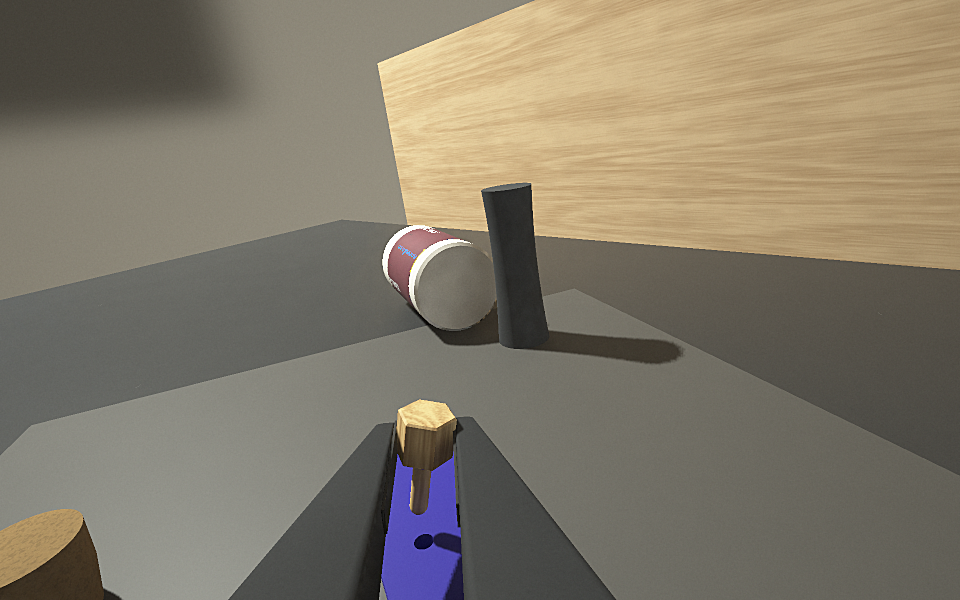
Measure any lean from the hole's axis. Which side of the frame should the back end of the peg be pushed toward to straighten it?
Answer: Left
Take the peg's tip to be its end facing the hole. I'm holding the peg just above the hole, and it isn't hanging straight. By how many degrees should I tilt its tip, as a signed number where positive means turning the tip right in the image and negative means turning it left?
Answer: 14°
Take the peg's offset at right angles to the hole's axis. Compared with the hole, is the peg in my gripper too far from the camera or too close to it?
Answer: It's too far from the camera.
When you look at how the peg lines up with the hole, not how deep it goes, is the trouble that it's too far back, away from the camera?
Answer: Yes
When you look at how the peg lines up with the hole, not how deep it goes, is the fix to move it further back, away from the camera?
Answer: No
